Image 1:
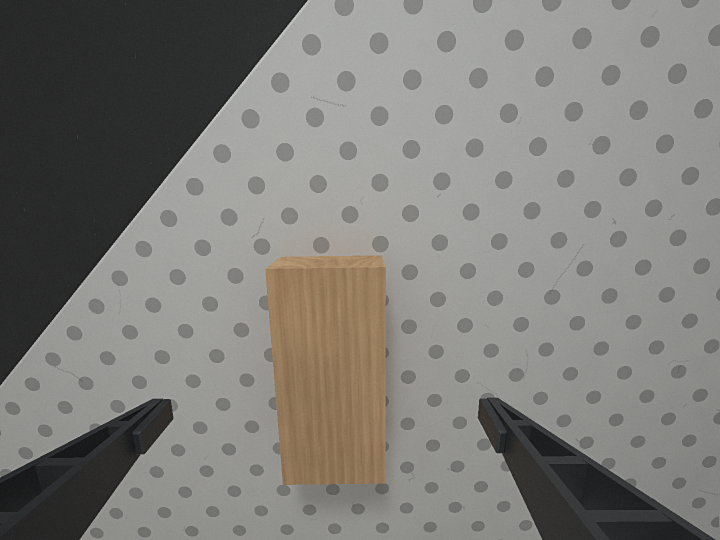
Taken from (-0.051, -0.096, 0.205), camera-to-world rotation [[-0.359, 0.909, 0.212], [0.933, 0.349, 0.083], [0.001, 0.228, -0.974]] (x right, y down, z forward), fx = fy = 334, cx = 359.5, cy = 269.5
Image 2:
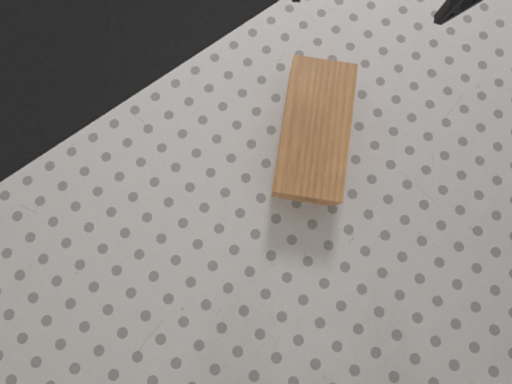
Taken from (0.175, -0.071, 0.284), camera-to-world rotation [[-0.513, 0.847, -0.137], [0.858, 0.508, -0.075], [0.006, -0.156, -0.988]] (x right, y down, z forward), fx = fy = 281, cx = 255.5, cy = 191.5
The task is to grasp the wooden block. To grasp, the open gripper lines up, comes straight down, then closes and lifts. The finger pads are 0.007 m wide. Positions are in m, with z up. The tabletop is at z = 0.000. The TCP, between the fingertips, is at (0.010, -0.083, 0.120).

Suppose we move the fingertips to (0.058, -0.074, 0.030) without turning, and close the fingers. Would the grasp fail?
No.
